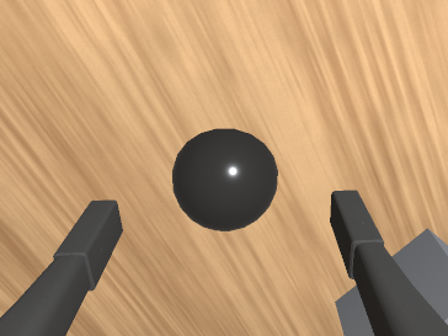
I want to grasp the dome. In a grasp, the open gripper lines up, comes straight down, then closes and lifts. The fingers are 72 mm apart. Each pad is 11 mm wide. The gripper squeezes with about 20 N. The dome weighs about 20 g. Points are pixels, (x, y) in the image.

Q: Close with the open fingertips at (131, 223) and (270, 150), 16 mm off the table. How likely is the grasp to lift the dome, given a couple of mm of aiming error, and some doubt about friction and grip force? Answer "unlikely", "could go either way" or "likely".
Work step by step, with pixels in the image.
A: Way in: clear.
The fingers overlap it by 9 mm from their tips.
They meet a corner or a slope.
That's too steep for friction to hold.
Answer: unlikely
